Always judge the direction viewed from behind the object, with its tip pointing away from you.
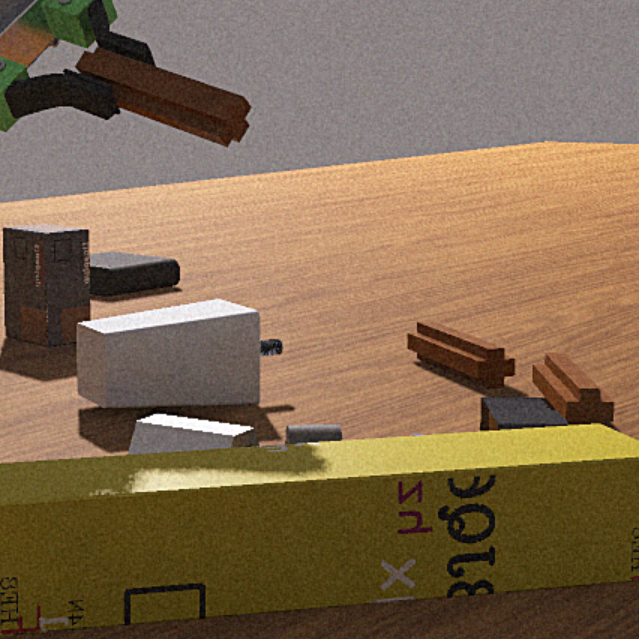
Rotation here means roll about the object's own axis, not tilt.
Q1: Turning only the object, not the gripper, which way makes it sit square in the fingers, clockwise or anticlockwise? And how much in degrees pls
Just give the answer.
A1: anticlockwise, 16°
